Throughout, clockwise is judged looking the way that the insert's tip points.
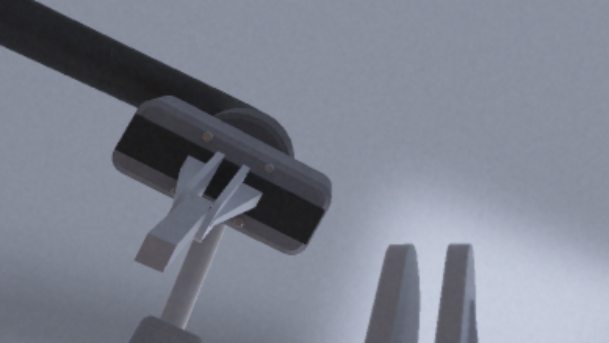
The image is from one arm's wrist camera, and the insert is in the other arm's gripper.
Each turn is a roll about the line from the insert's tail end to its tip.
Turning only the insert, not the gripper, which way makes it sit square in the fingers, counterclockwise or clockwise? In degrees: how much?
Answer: counterclockwise, 3°
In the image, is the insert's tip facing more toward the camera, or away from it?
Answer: toward
